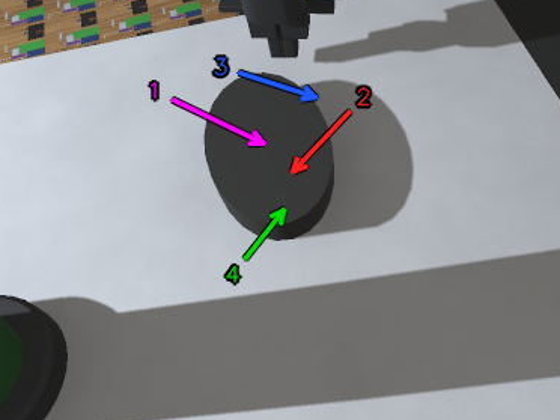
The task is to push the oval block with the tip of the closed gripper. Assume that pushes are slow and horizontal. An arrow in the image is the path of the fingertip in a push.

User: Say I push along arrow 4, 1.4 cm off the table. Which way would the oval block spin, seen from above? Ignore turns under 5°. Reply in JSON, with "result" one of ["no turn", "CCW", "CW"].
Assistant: {"result": "CCW"}
